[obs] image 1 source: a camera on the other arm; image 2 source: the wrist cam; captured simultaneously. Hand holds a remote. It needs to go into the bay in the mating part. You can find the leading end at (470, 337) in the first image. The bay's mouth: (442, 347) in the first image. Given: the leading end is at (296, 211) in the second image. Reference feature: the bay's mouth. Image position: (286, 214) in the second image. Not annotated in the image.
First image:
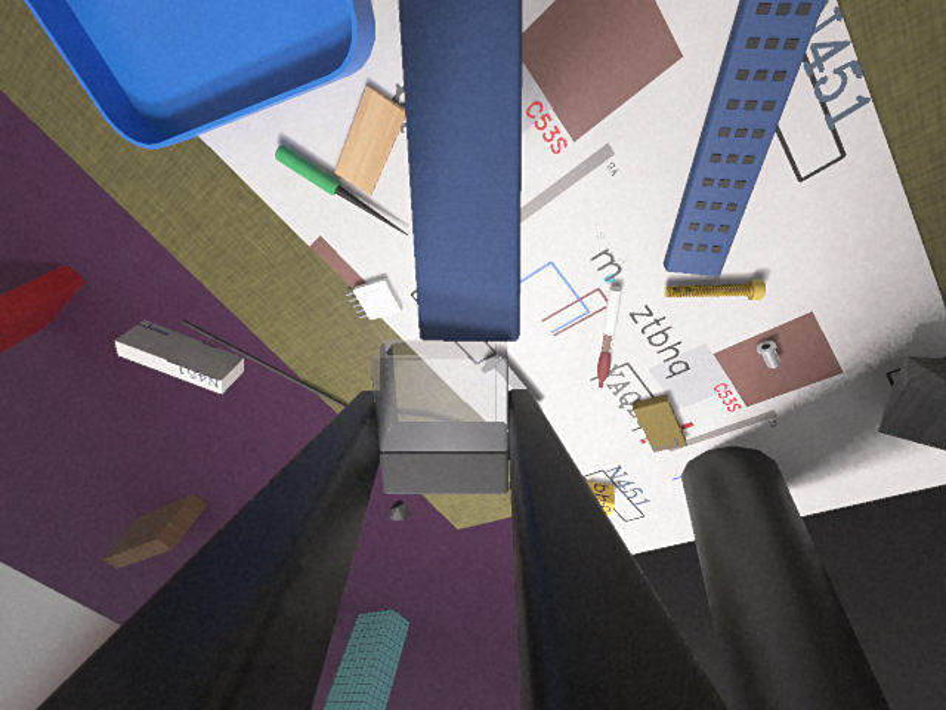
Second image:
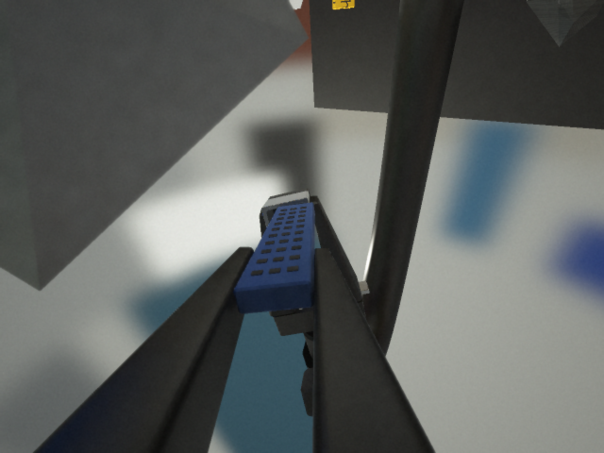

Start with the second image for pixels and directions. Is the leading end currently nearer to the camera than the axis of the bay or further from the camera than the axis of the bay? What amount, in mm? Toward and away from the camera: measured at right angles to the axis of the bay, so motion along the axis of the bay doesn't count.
Nearer, 6.3 mm
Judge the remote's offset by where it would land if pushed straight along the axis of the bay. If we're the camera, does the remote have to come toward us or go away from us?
away from us
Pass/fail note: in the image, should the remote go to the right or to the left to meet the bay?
To the left
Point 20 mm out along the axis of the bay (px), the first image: (439, 285)
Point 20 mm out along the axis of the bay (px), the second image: (284, 221)
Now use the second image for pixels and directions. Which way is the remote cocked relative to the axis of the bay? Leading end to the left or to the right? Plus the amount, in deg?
0°
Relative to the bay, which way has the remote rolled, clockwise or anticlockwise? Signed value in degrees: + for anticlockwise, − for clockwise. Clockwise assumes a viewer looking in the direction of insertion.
-5
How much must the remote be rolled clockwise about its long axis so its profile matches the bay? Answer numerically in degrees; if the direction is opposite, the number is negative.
-5
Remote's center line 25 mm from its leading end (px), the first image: (468, 258)
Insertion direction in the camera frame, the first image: [0.02, 0.95, 0.30]
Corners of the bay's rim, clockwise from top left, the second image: (265, 210), (303, 202), (307, 218), (270, 226)
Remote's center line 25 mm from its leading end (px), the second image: (294, 219)
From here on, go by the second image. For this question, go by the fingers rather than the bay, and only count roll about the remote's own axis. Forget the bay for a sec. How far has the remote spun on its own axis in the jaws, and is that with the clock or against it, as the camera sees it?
8 degrees against the clock
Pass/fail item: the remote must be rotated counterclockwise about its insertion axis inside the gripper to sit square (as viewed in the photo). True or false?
False
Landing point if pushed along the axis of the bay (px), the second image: (296, 210)
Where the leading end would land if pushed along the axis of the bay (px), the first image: (470, 345)
